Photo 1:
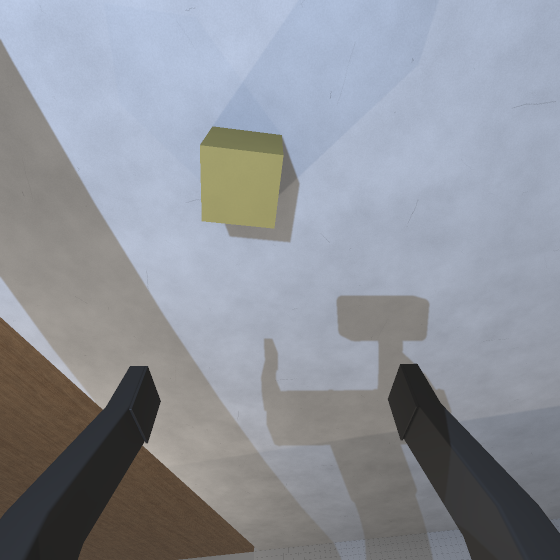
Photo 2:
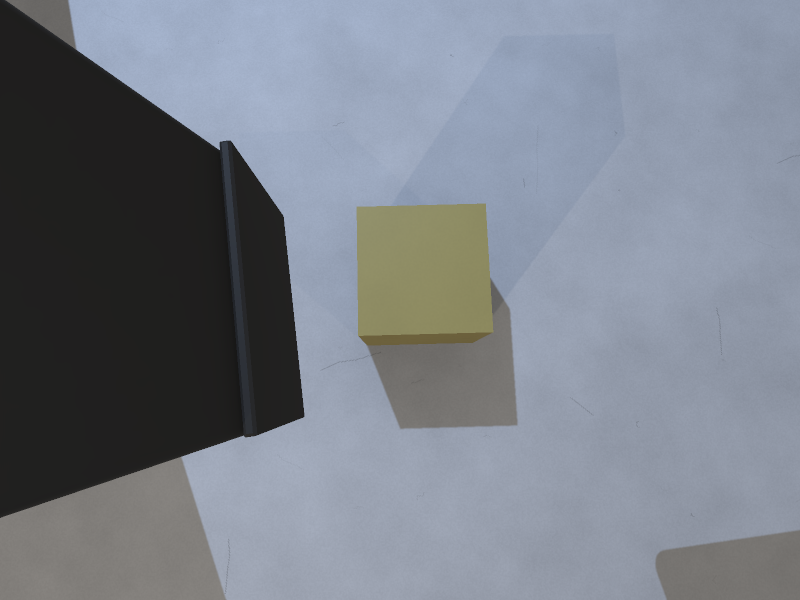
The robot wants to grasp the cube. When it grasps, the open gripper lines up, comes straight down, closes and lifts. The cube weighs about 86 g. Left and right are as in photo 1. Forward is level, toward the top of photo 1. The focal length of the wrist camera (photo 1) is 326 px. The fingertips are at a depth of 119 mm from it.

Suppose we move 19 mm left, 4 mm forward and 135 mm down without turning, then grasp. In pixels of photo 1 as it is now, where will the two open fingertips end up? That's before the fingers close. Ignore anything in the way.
(183, 213) and (309, 213)

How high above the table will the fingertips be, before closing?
24 mm

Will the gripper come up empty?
No.
